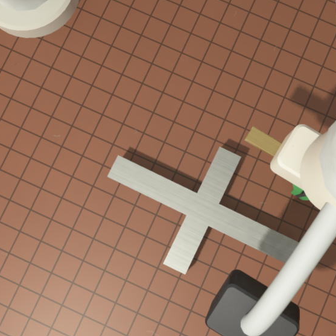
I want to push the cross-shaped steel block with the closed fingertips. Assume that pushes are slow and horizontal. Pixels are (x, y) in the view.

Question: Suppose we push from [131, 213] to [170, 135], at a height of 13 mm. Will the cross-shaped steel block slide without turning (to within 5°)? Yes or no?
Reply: No
